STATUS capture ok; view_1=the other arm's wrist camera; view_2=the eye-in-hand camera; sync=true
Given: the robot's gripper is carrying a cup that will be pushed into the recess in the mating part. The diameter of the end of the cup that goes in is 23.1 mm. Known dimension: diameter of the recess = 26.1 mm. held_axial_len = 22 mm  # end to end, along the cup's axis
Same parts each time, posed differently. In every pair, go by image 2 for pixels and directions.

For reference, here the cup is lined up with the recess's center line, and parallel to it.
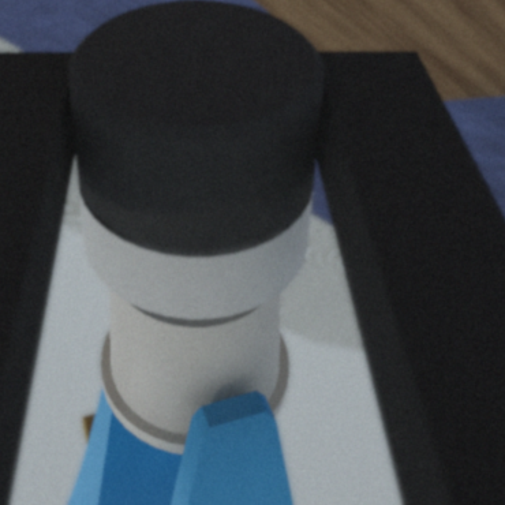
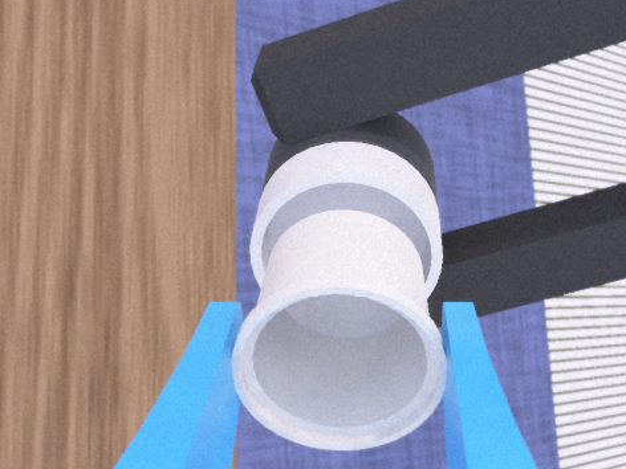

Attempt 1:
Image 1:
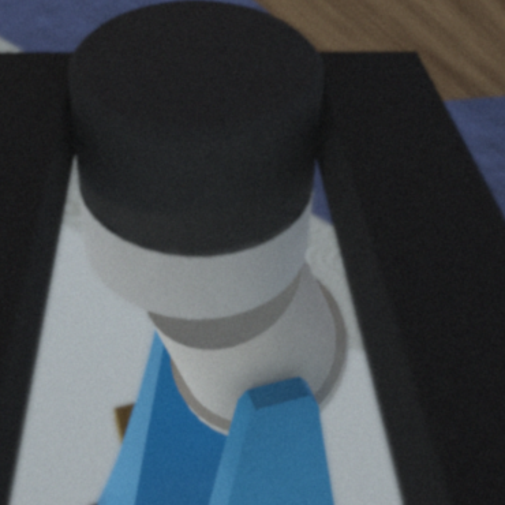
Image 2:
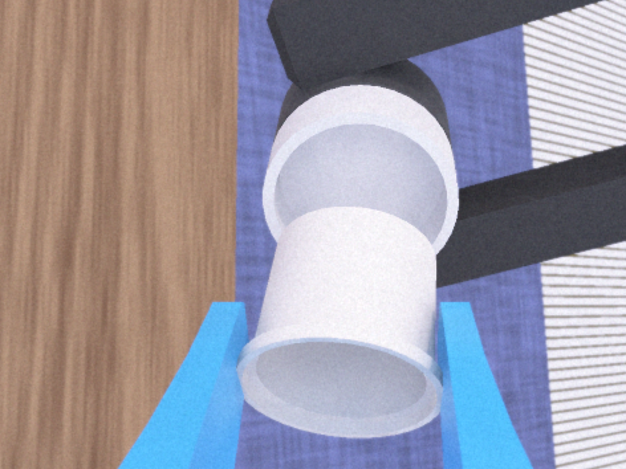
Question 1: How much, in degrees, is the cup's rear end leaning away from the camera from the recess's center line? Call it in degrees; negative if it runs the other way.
+20

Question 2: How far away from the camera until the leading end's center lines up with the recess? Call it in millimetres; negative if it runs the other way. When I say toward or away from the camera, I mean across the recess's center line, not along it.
-3.8
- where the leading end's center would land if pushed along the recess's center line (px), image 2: x=357, y=226
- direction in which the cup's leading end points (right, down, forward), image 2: [0.09, -0.85, 0.52]
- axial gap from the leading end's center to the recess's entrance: 9.1 mm

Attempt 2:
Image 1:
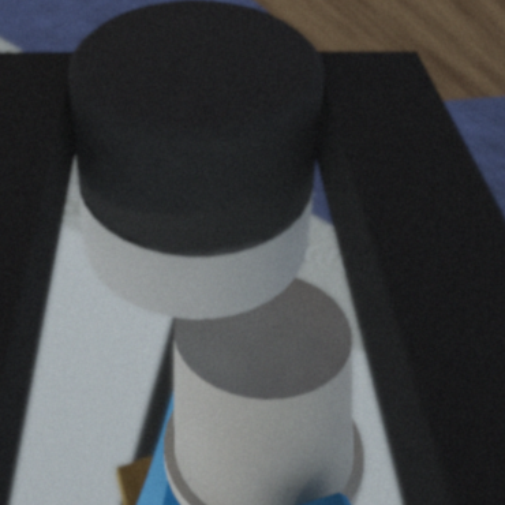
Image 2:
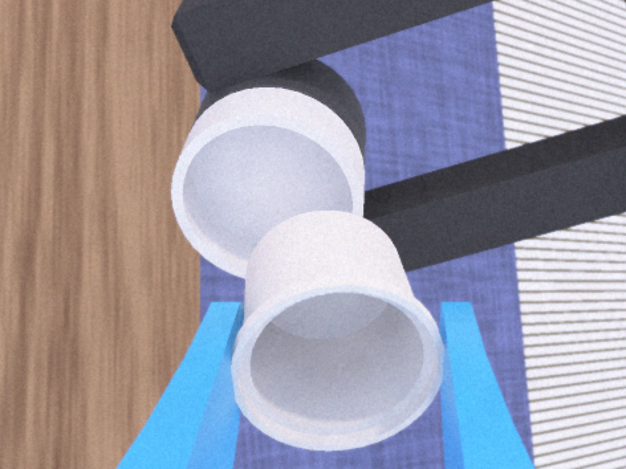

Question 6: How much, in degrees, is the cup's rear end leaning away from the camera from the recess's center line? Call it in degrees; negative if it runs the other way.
-2

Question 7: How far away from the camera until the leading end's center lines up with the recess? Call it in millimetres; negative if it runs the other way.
-4.4
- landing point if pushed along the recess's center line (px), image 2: x=328, y=239
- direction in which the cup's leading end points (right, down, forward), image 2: [-0.14, -0.61, 0.78]
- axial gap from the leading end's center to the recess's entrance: 11.1 mm
